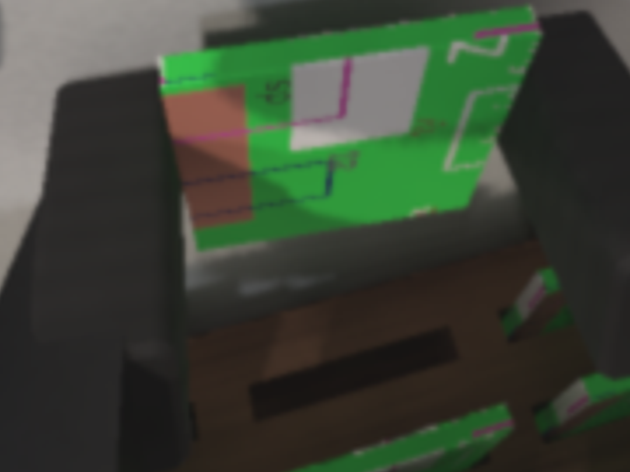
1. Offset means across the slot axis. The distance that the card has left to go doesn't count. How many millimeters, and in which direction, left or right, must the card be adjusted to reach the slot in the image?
5 mm, right

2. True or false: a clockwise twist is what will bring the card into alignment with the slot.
False

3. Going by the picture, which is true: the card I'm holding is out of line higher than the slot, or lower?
higher
